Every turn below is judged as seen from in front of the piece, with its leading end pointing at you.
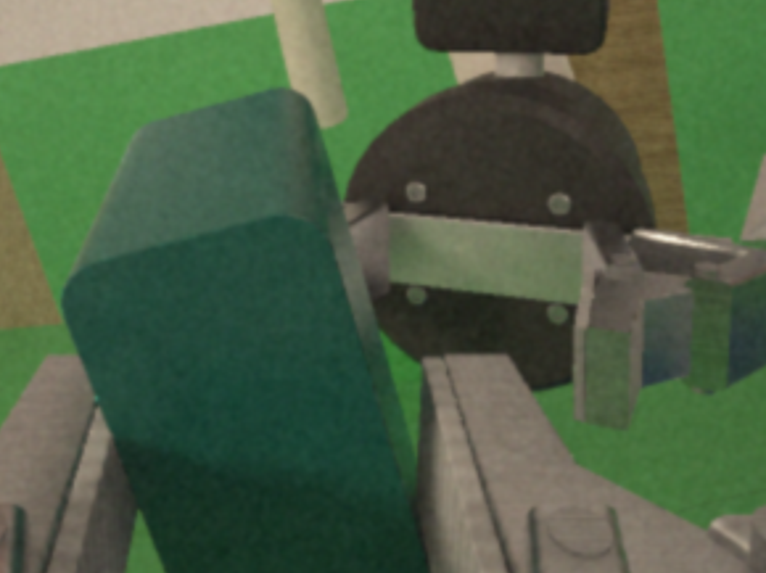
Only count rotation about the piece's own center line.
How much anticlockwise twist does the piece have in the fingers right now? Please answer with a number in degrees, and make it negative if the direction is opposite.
-16
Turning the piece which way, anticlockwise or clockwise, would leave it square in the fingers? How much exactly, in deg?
anticlockwise, 16°
